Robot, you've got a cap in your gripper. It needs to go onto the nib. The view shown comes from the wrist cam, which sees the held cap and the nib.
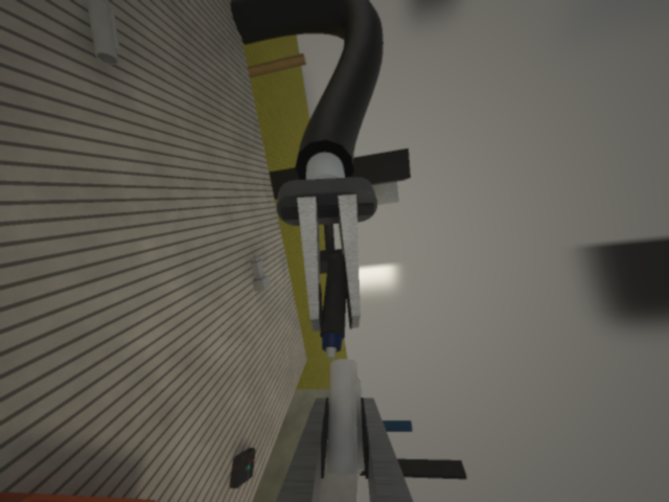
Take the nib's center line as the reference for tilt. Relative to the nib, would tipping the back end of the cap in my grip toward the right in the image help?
No
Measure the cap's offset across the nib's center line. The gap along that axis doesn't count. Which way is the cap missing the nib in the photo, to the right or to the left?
It's missing it to the right.
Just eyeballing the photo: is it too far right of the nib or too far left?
It's too far right.
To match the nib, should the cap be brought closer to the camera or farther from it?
Closer
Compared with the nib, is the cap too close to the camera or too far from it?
Too far
